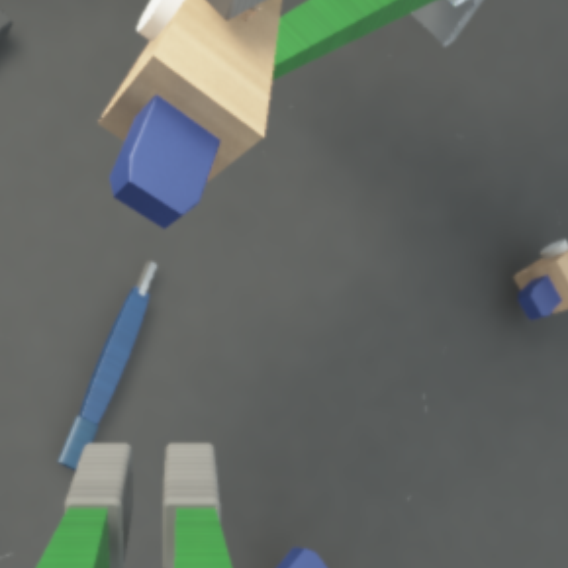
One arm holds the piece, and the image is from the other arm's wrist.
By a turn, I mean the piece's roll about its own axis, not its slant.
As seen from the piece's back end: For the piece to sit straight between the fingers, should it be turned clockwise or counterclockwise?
Clockwise
